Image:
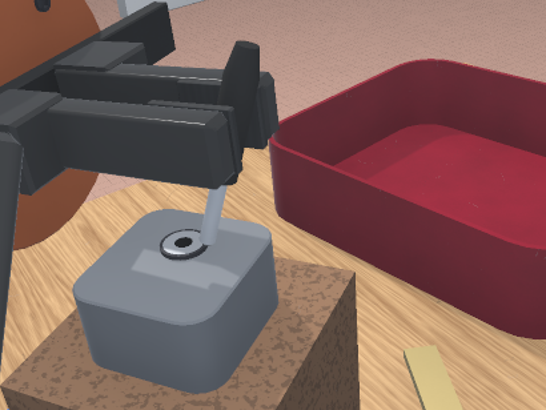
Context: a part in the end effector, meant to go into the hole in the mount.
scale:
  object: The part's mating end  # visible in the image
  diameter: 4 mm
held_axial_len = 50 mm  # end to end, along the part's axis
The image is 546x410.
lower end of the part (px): (206, 242)
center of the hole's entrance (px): (183, 242)
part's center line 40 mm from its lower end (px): (238, 88)
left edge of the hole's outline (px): (174, 244)
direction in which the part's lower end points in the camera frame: [-0.19, 0.85, 0.49]
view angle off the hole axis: 57 degrees
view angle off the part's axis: 59 degrees
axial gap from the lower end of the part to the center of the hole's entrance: 1.6 mm
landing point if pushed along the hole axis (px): (207, 248)
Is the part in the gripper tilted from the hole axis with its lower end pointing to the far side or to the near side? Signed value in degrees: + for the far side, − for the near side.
0
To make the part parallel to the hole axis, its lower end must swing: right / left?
right
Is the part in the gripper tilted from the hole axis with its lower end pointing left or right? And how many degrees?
left, 18 degrees
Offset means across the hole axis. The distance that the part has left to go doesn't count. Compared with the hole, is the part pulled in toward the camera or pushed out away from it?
Pulled in
